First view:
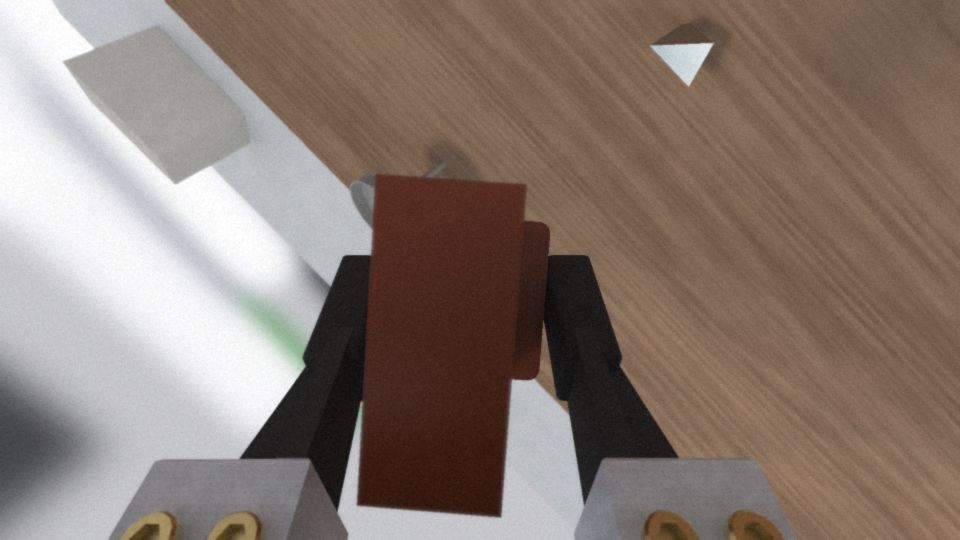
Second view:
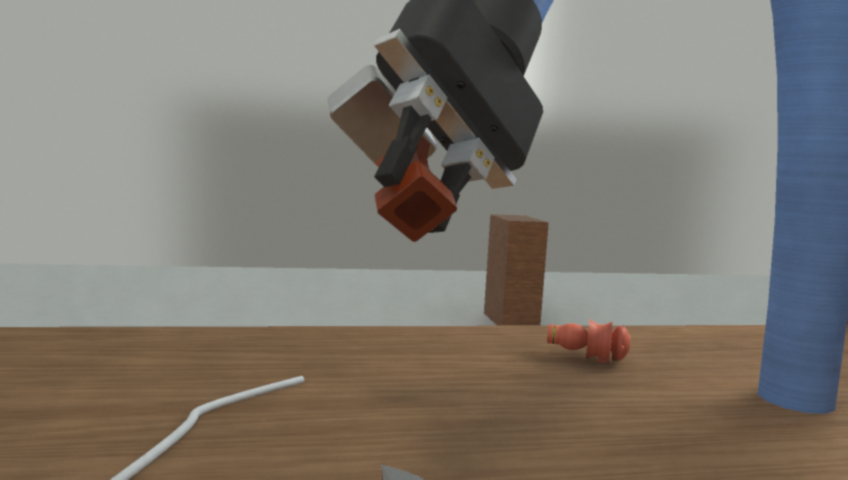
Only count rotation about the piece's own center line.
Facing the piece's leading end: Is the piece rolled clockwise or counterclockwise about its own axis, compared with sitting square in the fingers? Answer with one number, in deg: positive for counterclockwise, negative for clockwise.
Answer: +4

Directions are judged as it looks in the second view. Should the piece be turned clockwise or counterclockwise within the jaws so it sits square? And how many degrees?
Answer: Clockwise, 4°

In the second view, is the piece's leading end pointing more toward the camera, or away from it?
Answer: Toward

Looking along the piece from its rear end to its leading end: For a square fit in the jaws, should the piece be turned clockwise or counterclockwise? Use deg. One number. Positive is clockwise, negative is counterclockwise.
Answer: -4
